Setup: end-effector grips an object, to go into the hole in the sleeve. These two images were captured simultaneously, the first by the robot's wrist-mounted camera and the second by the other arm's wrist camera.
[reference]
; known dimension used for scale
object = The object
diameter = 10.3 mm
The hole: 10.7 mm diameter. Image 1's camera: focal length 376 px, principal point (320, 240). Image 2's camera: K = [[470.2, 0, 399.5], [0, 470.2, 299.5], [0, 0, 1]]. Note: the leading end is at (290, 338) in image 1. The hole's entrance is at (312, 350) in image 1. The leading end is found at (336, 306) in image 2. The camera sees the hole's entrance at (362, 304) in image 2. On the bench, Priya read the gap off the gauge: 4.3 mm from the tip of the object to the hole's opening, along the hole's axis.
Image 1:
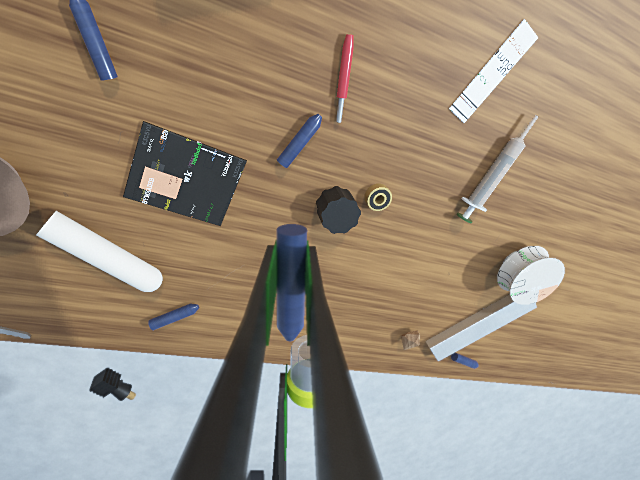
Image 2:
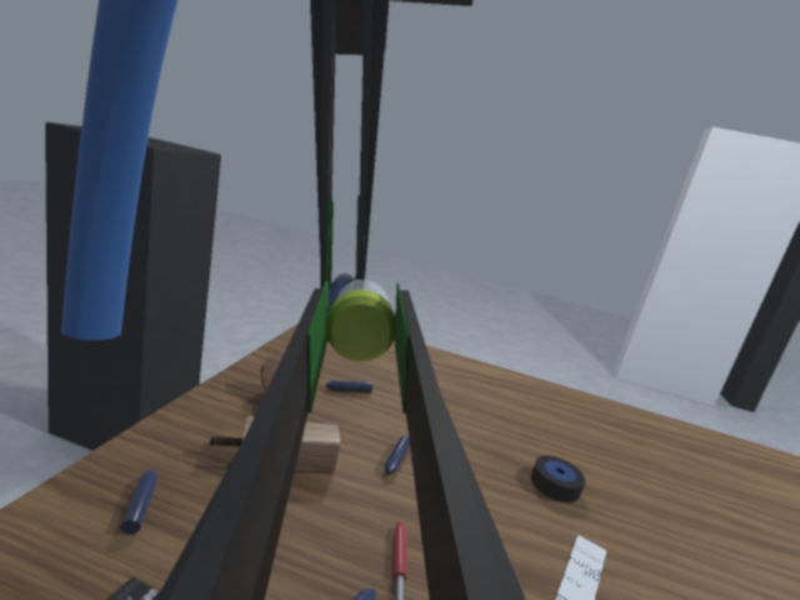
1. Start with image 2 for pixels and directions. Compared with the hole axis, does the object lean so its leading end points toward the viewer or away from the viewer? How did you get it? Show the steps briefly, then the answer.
Leading end at (336, 306)
30 mm back along its center line: (342, 291)
If it were straight, that would be at (342, 282)
The difference has a component of 8.6 px away from the viewer
At about 2.43 px/mm, that's 8.6 / 2.43 = 3.5 mm
Its back end leans asin(3.5 / 30) = 7° that way, so its leading end points toward the viewer
=> toward
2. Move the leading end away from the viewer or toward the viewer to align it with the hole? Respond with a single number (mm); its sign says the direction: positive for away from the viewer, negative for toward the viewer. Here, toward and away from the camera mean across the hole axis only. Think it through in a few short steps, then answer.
Image 2: leading end at (336, 306), hole at (362, 304)
Image 1: leading end at (290, 338), hole at (312, 350)
Let g be the gap along the axis, d the offset away from image 2's camera, and s the offset to the right in image 2
s ≈ -8.3 mm
In image 2 it looks -1.0 mm out along the axis: 0.31 g - 0.95 d - 0.08 s = -1.0
In image 1 it looks 4.1 mm out along the axis: 0.67 g + 0.73 d + 0.13 s = 4.1
Solving: g = 4.3 mm, d = 3.2 mm
=> -3.2
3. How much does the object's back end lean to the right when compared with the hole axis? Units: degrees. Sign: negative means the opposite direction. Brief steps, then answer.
Leading end at (336, 306)
30 mm back along its center line: (342, 291)
If it were straight, that would be at (342, 282)
The difference has a component of 1.7 px to the right
At about 2.55 px/mm, that's 1.7 / 2.55 = 0.7 mm
Its back end leans asin(0.7 / 30) = 1° that way, so its leading end points to the left
=> 1
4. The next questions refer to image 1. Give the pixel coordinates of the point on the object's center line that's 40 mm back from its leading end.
(291, 244)
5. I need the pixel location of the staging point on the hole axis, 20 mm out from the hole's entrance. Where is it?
(314, 311)
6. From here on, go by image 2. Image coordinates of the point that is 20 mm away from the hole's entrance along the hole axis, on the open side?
(363, 287)
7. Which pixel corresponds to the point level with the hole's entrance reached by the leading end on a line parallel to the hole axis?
(335, 310)
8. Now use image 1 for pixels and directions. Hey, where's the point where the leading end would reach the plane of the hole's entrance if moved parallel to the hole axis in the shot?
(290, 345)
